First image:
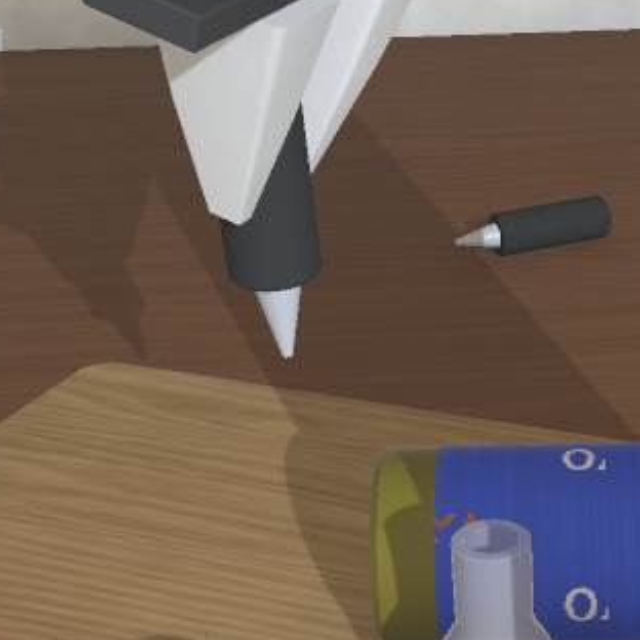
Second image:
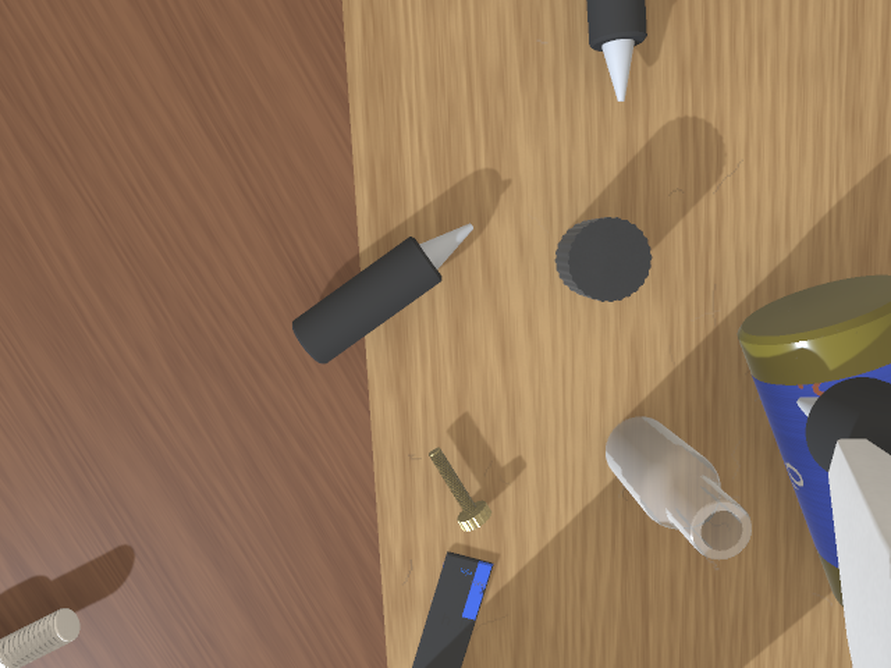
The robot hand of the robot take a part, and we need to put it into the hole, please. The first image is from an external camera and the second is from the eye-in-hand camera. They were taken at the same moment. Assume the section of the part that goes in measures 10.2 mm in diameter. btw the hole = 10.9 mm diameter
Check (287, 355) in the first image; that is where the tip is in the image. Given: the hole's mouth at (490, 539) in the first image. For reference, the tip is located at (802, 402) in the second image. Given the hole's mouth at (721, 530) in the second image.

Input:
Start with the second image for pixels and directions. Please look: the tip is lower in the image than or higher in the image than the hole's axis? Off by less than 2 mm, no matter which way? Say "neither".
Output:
higher
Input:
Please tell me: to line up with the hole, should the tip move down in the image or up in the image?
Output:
down
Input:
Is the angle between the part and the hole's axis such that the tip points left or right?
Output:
right
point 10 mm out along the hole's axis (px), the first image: (488, 495)
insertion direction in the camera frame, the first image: [0.01, 0.89, 0.46]
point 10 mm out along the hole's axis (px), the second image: (740, 548)
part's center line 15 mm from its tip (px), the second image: (846, 422)
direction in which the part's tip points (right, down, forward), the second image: [0.01, -0.13, 0.99]
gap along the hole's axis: 34 mm
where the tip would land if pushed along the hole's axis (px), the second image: (724, 369)
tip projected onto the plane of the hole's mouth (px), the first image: (304, 504)
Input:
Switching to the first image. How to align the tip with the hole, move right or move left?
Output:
right
